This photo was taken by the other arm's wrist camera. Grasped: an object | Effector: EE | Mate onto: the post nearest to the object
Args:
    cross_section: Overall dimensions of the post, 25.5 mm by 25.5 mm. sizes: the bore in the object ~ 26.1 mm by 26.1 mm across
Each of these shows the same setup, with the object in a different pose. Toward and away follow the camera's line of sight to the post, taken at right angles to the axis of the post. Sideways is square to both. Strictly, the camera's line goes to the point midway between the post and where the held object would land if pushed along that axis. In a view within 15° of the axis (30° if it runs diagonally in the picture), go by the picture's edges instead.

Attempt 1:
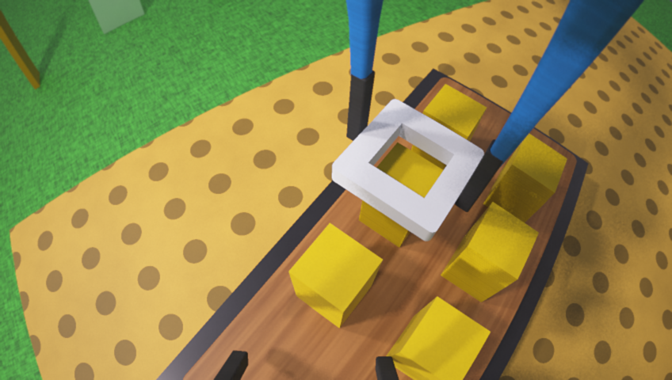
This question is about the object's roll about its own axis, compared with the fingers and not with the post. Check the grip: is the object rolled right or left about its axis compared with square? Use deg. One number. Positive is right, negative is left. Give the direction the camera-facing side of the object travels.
0

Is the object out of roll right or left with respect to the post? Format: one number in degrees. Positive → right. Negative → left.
0

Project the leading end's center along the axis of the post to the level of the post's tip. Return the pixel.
(406, 175)

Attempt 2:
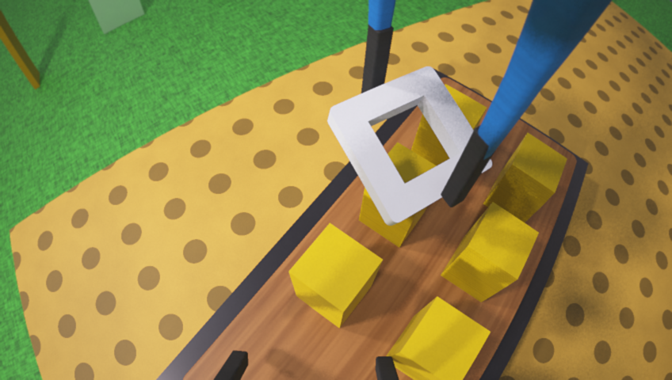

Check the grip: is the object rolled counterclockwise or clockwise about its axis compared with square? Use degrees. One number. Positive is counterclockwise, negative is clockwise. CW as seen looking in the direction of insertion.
-1

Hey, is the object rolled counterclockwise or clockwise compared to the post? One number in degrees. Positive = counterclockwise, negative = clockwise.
-23

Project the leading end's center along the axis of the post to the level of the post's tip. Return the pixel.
(399, 172)

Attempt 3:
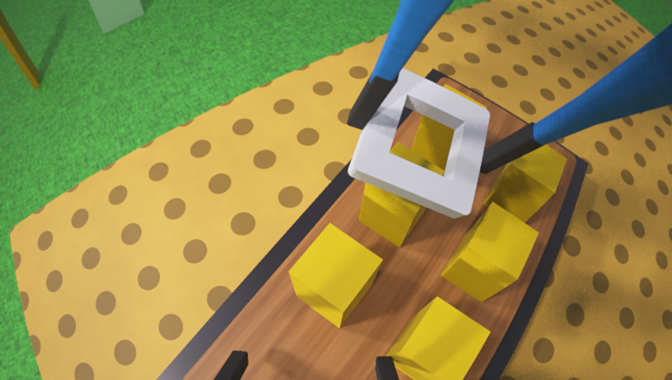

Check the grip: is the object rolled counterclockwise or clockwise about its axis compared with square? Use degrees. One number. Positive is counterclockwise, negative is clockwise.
-5

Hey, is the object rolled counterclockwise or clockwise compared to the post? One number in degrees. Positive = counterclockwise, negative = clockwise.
19

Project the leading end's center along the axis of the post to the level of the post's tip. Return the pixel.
(411, 169)

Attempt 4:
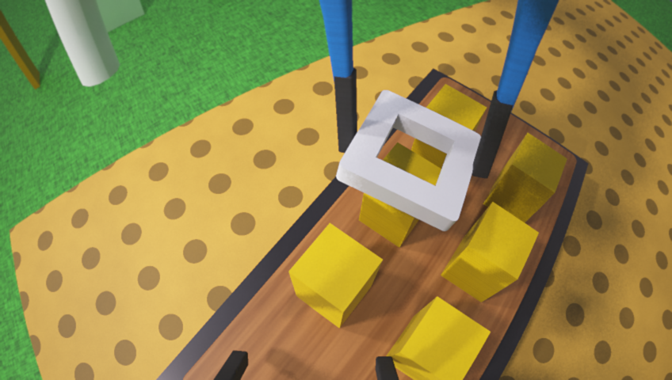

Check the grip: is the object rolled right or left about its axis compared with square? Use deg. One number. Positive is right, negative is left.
-10

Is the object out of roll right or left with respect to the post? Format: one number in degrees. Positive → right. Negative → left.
11

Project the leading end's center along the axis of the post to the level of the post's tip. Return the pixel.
(406, 174)

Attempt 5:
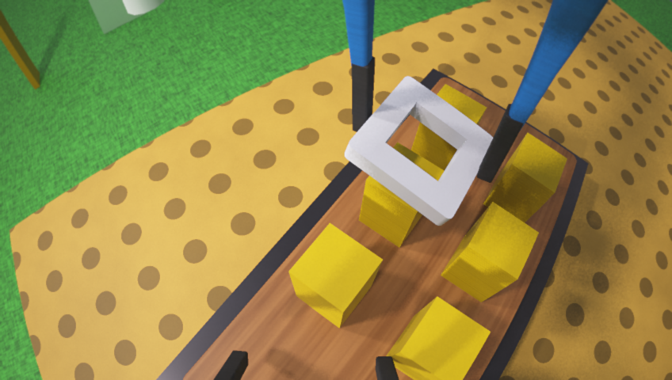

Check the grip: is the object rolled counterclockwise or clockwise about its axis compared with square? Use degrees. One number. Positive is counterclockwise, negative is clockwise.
-9

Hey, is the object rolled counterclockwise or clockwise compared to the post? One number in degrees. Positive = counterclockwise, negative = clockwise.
2

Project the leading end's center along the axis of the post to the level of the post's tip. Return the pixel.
(414, 166)

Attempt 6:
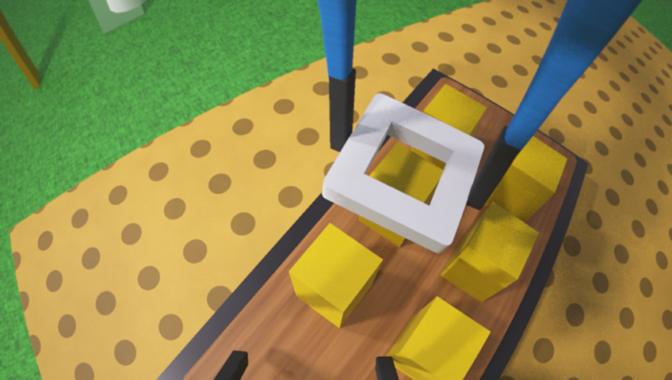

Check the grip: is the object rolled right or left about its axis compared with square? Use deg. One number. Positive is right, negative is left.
0

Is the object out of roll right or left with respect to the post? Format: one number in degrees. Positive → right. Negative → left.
10

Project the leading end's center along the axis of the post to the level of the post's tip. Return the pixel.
(397, 196)
